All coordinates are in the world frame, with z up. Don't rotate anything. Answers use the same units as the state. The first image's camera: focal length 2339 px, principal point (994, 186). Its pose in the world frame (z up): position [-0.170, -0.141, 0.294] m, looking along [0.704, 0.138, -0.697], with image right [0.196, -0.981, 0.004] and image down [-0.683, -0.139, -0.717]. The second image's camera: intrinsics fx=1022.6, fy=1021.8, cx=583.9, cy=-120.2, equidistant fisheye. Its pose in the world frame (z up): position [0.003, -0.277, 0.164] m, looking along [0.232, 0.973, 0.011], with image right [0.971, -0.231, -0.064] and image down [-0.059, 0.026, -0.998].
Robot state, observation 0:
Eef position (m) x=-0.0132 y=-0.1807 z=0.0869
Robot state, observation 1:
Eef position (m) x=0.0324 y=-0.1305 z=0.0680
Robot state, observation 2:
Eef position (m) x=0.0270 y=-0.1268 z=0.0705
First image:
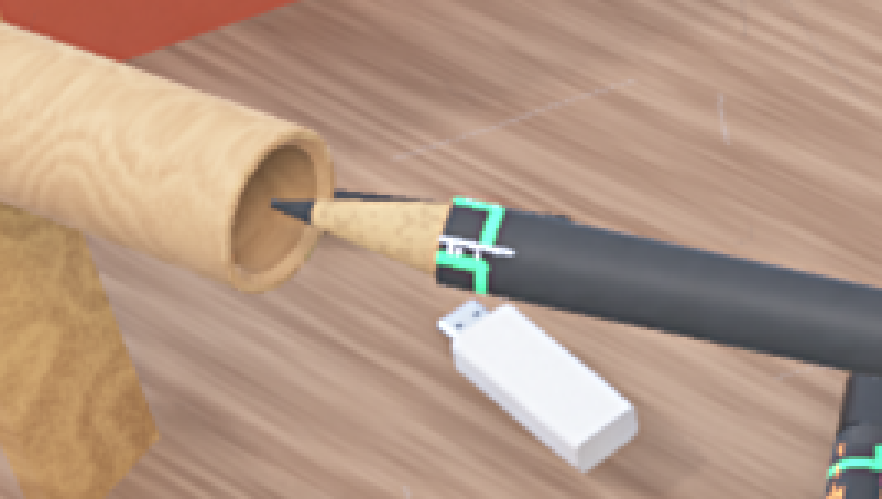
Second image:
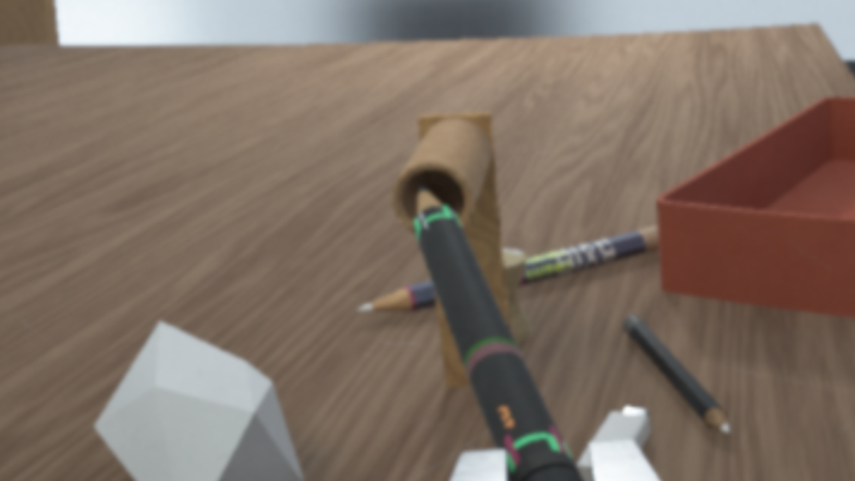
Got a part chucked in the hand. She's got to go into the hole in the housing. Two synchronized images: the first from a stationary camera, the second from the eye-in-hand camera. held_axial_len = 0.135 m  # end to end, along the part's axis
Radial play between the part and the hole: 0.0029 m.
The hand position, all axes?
x=0.0270 y=-0.1268 z=0.0705

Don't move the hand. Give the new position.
x=0.0270 y=-0.1268 z=0.0705

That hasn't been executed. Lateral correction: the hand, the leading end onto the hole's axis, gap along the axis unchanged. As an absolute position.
x=0.0294 y=-0.1274 z=0.0661
